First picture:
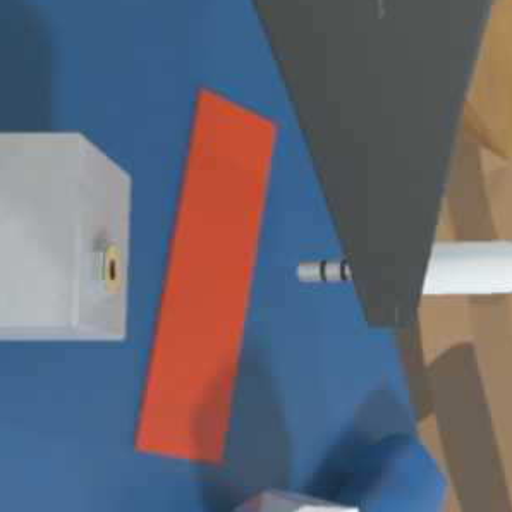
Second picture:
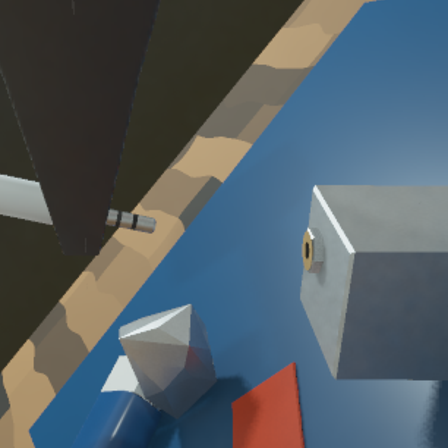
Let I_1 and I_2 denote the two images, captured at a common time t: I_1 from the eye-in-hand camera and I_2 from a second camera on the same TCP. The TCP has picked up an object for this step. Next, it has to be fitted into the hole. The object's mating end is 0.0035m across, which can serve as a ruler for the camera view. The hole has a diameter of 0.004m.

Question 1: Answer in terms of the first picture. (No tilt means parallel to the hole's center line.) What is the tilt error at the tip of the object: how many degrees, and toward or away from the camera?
12° away from the camera

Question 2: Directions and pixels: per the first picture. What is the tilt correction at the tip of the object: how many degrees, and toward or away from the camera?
12° toward the camera

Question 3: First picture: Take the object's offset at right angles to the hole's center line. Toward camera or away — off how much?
5.5 mm toward the camera.
